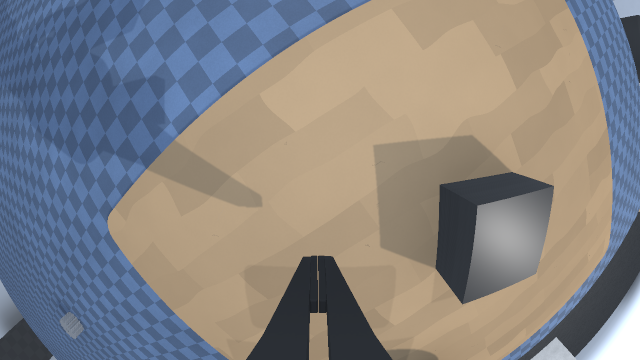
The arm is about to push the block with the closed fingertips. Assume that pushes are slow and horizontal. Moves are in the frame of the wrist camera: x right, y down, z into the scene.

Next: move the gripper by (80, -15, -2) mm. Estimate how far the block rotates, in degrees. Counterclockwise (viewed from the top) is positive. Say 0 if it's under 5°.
-27

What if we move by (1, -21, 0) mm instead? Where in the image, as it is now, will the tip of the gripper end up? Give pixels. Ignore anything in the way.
(320, 203)
